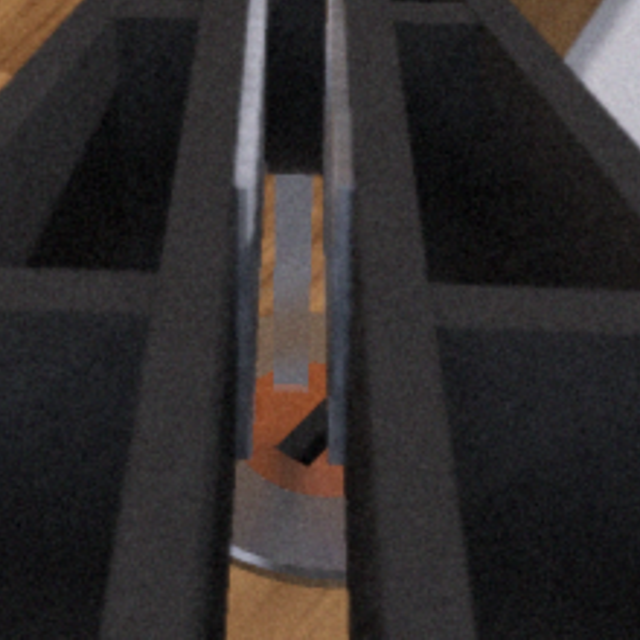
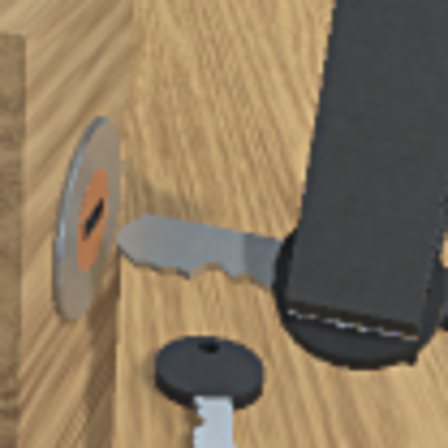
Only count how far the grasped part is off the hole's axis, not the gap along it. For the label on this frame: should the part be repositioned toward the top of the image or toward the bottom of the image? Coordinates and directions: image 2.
Top

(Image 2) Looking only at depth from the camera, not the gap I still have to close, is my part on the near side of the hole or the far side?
It's on the far side.
